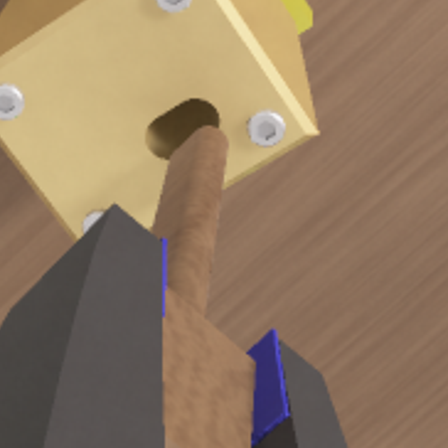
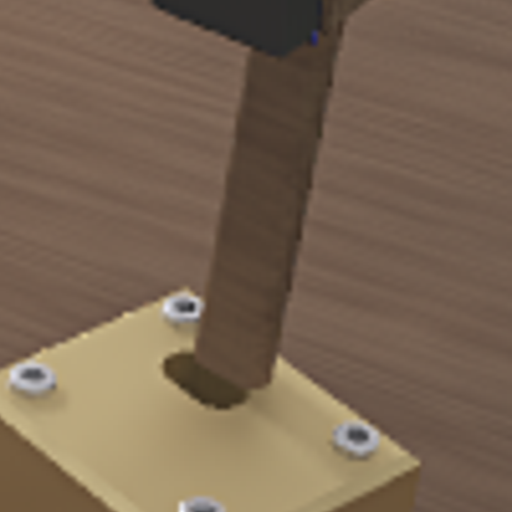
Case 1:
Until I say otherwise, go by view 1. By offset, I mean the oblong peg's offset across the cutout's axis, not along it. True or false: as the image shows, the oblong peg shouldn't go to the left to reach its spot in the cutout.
False
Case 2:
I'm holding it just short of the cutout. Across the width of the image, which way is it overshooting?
To the right.
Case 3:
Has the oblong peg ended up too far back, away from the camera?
Yes
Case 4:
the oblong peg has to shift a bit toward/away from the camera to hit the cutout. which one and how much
toward, 3.5 mm
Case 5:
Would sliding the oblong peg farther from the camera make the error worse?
Yes
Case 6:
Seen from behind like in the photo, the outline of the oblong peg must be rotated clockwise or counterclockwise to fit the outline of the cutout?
clockwise
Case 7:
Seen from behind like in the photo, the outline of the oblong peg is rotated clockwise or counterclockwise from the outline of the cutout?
counterclockwise
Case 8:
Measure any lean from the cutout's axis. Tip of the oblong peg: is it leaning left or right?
Right.
